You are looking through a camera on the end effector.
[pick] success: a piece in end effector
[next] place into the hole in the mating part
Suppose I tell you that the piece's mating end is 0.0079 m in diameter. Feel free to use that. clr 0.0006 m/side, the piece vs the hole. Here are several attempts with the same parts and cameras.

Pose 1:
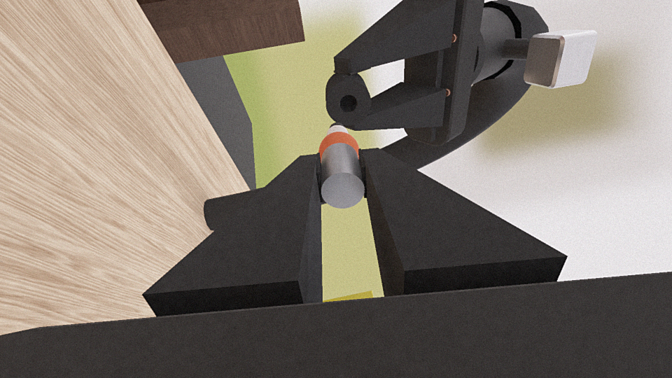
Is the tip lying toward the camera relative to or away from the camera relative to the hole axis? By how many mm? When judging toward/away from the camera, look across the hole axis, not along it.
Away, 9 mm
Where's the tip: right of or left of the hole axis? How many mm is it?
Left, 8 mm

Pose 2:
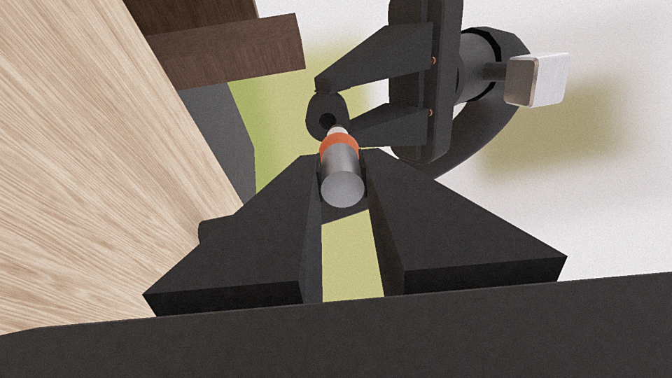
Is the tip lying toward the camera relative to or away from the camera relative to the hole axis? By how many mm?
Away, 3 mm
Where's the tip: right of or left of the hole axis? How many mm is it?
Right, 5 mm

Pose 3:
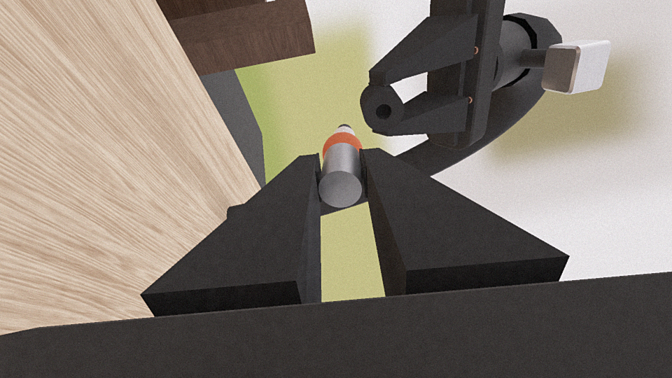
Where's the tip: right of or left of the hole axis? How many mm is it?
Left, 23 mm

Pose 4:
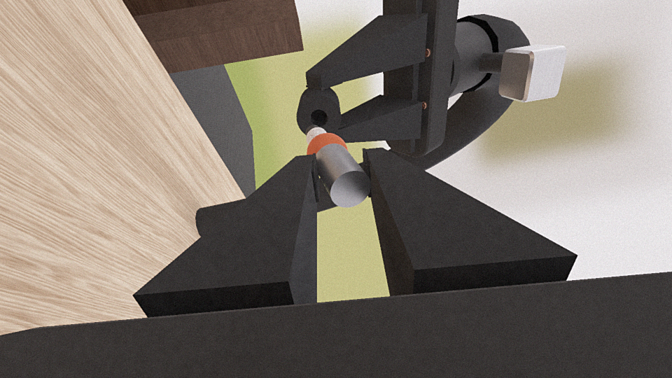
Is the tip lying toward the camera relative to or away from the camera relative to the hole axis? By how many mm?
Away, 4 mm
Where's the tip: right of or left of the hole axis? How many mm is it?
Left, 3 mm

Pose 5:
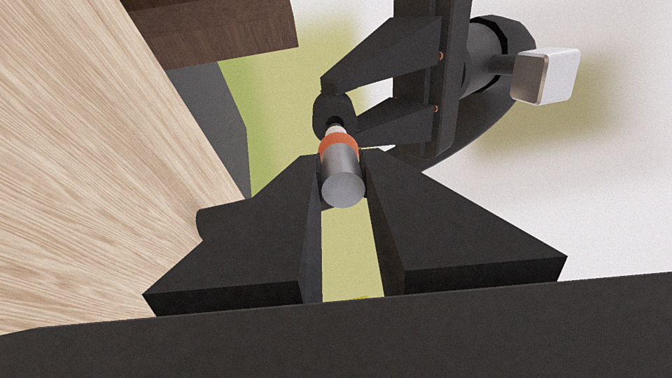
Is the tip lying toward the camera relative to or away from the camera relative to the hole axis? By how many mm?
Away, 1 mm
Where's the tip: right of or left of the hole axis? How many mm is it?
0 mm

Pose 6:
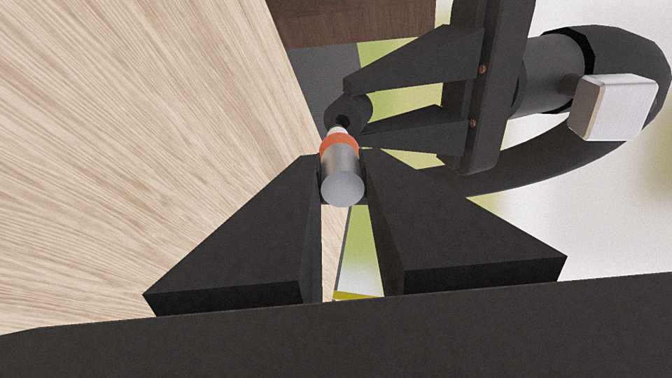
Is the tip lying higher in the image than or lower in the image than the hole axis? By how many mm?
Higher, 4 mm
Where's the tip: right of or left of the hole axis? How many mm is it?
Right, 5 mm

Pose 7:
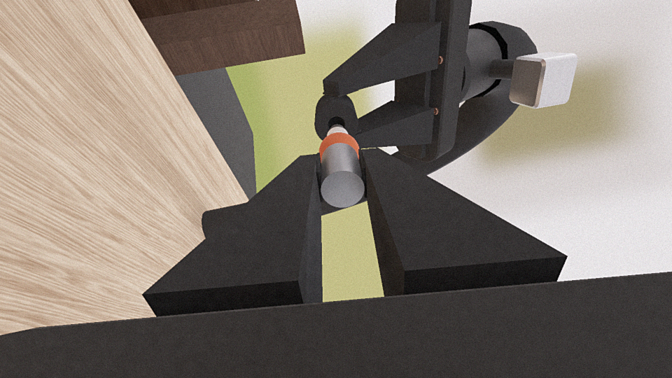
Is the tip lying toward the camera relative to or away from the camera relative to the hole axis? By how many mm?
0 mm
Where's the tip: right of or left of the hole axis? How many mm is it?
0 mm

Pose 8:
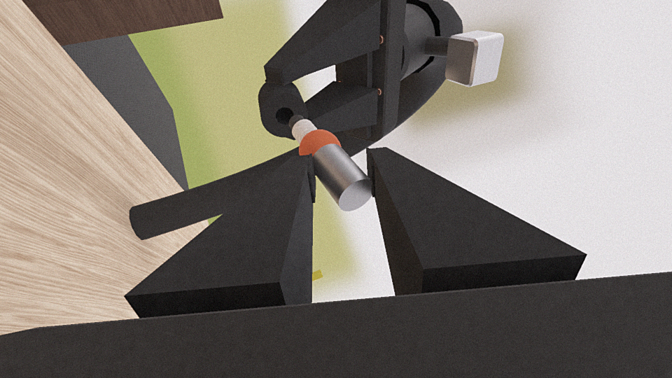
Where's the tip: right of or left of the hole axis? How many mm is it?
Right, 4 mm
